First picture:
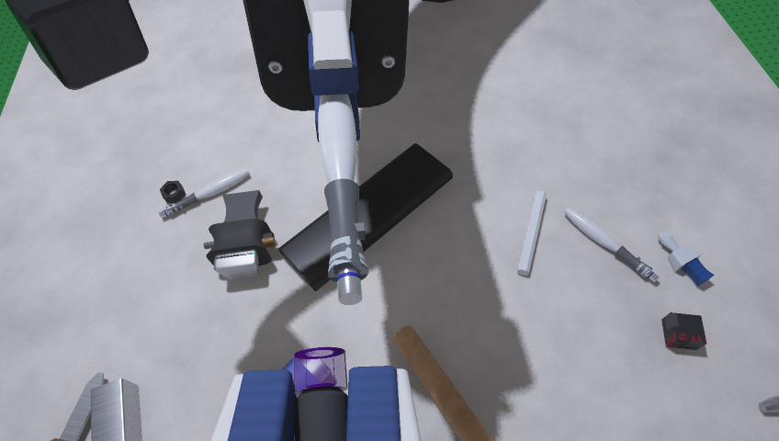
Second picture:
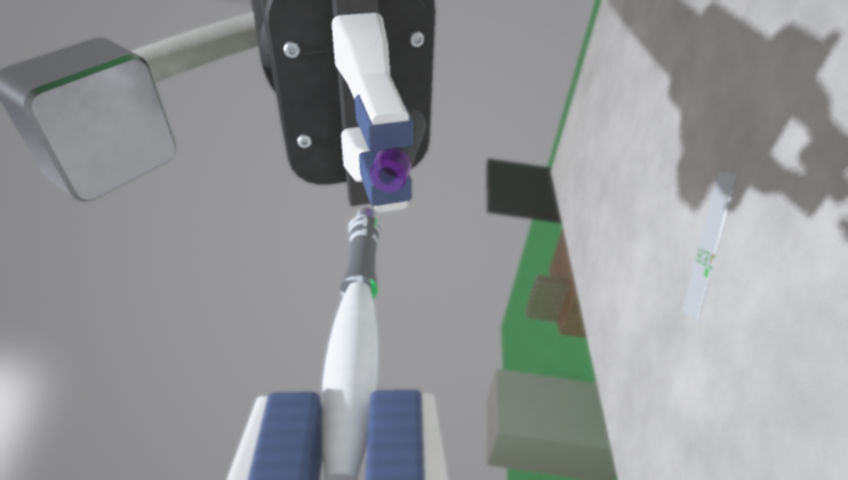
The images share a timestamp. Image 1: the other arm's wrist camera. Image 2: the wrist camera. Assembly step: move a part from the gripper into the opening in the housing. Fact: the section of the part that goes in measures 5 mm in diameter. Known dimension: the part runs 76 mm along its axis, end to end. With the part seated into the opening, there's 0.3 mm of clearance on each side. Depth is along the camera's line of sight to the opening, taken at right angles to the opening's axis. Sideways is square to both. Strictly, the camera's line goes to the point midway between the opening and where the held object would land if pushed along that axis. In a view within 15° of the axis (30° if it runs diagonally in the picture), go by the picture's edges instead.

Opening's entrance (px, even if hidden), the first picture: (319,353)
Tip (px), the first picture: (350,299)
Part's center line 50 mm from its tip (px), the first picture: (337,137)
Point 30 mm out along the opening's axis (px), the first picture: (313,222)
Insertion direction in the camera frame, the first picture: [0.11, 0.89, -0.45]
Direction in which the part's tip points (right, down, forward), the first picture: [0.12, 0.78, -0.62]
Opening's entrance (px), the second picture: (387,176)
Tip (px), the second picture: (366,214)
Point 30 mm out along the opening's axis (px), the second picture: (359,240)
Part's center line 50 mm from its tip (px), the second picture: (352,357)
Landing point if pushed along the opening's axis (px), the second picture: (374,196)
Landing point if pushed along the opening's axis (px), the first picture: (353,345)
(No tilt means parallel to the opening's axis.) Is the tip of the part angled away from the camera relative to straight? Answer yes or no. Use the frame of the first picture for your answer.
no
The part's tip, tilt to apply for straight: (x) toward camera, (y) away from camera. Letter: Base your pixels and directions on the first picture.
y
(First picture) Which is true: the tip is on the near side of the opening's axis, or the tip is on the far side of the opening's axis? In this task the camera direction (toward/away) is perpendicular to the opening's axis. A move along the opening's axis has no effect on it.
Near side
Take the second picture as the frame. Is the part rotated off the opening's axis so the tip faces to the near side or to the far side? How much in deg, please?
Far side, 5°
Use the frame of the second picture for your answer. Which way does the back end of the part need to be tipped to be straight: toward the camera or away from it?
The back end needs to be tipped away from the camera.
